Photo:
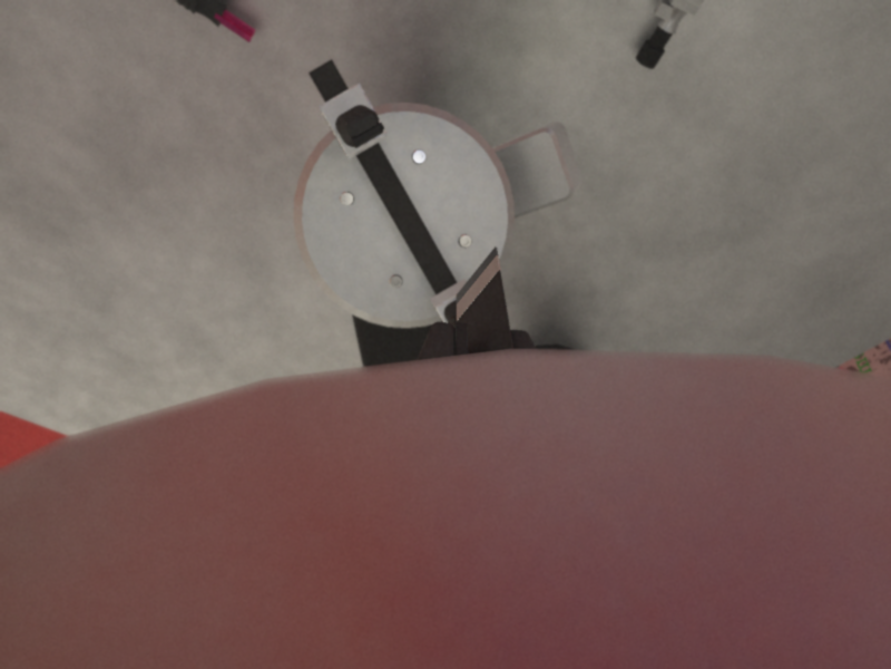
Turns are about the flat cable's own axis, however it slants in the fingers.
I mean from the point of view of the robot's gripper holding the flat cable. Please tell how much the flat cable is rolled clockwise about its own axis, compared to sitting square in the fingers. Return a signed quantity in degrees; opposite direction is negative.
29
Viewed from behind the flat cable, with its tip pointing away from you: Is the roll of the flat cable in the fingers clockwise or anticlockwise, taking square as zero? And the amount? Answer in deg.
clockwise, 29°
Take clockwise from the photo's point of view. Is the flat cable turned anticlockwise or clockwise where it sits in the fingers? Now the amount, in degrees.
clockwise, 29°
